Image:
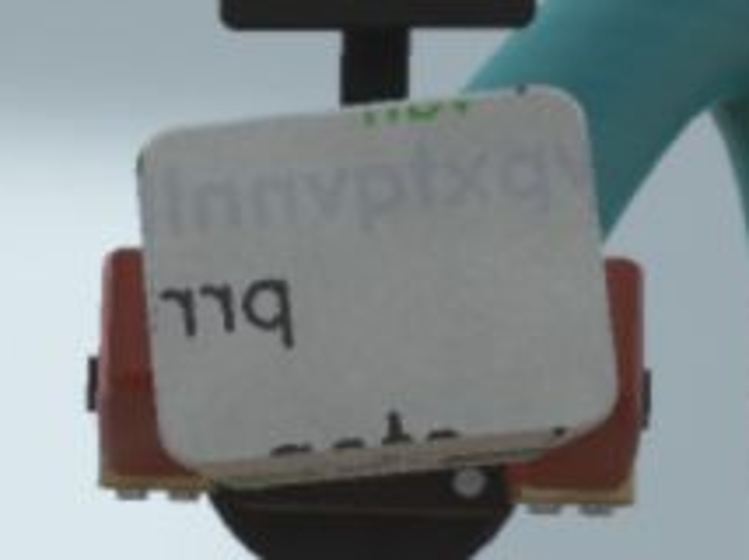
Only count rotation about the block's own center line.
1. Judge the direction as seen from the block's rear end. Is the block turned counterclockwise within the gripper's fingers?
no
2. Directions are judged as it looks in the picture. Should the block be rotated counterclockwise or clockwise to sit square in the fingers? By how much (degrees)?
7° clockwise
